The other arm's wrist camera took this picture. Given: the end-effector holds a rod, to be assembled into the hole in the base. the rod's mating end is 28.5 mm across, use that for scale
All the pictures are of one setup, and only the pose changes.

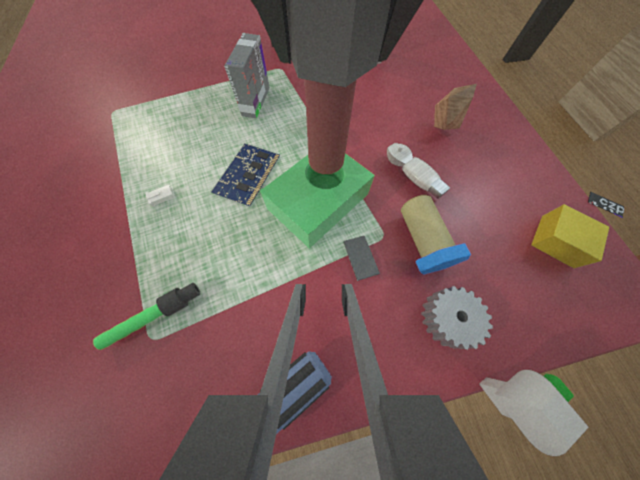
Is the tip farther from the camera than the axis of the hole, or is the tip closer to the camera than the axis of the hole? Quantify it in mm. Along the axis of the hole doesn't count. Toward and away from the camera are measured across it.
0.0 mm

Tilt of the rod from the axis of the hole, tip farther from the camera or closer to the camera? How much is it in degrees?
0°

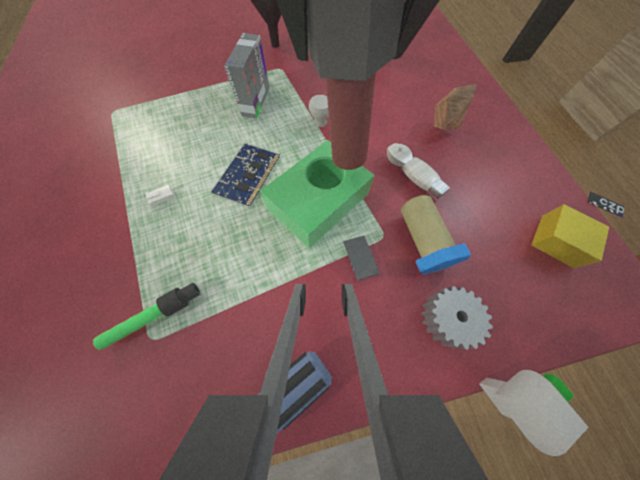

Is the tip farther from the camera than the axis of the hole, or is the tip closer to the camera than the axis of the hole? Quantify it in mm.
8.0 mm farther

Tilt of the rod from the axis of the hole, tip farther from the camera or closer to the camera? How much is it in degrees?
0°

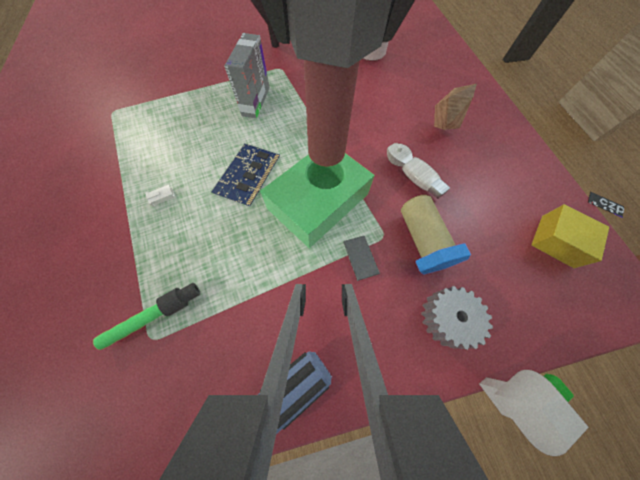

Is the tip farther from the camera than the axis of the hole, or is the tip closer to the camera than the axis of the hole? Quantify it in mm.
0.6 mm farther

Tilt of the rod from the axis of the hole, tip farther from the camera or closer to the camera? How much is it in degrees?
0°

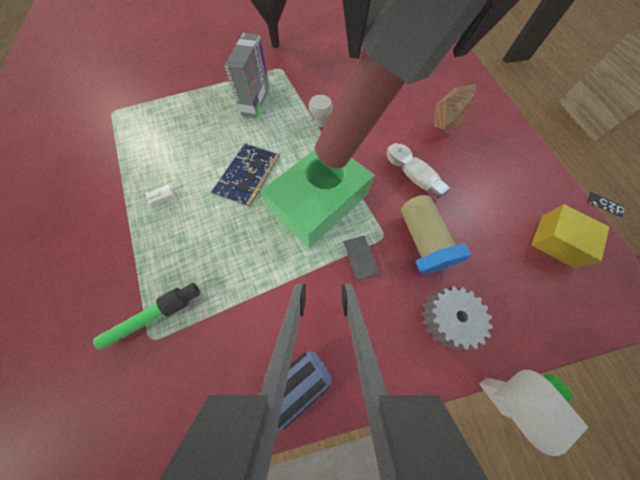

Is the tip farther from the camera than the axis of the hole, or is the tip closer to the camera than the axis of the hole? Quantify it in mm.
1.0 mm farther

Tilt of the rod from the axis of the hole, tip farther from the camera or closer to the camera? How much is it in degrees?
4° closer

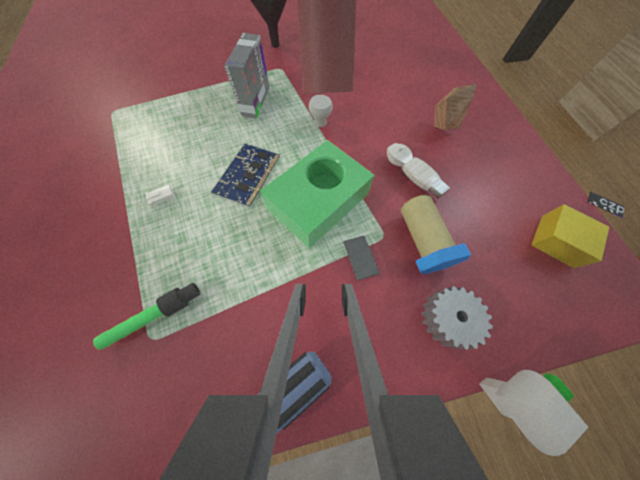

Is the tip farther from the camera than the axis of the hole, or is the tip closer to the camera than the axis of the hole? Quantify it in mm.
2.6 mm closer

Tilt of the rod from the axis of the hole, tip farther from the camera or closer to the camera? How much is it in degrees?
34° closer
